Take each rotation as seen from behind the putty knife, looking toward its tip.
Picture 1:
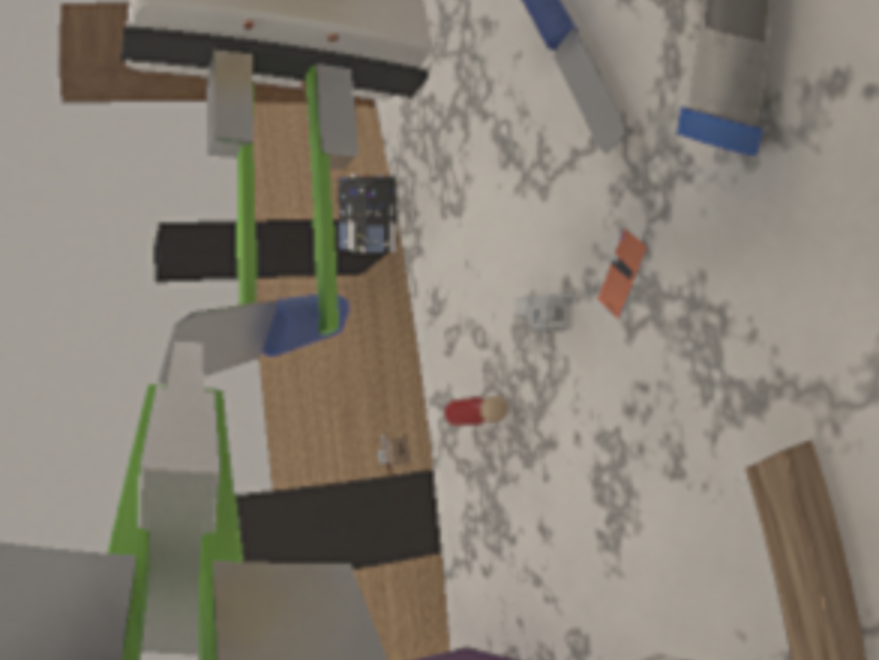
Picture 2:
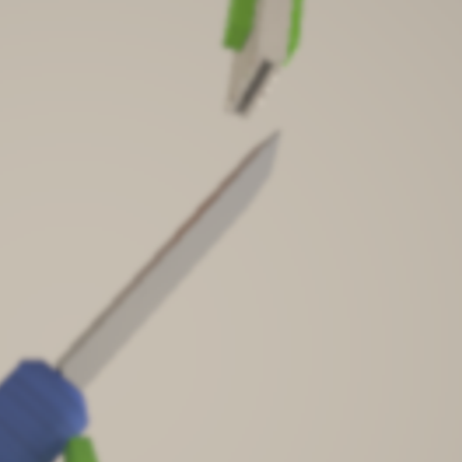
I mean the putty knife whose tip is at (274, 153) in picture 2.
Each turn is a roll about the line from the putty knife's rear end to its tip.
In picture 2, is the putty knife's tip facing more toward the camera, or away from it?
away
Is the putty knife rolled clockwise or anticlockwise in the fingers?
anticlockwise
